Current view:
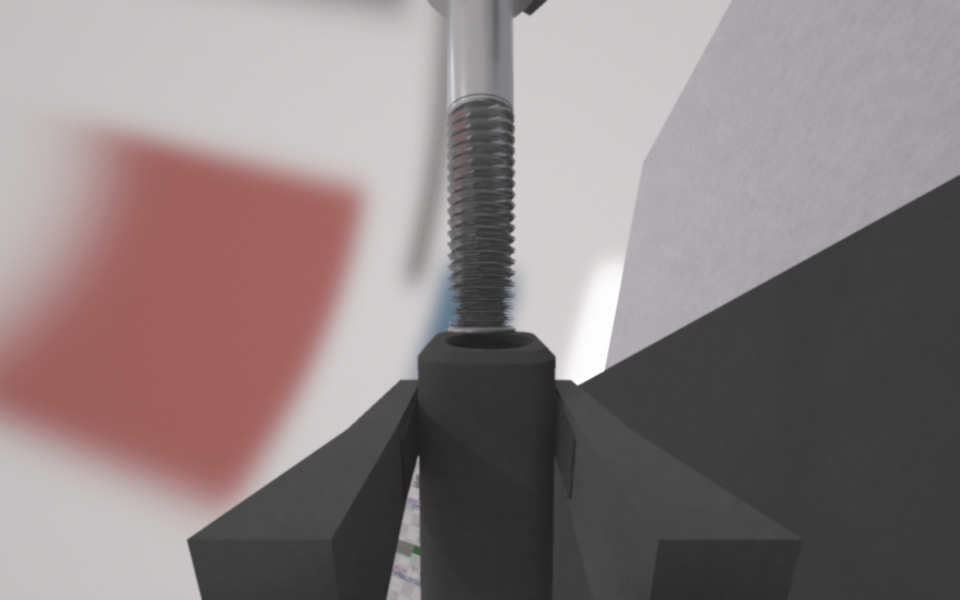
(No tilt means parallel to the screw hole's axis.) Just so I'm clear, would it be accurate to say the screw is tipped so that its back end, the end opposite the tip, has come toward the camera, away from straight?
No
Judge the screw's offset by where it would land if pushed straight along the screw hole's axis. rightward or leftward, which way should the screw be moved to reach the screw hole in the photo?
rightward
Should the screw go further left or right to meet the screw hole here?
right
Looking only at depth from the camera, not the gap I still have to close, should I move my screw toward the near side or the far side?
Toward the near side.
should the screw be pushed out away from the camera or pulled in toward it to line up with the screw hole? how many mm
pulled in toward the camera, 2.6 mm
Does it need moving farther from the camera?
No.
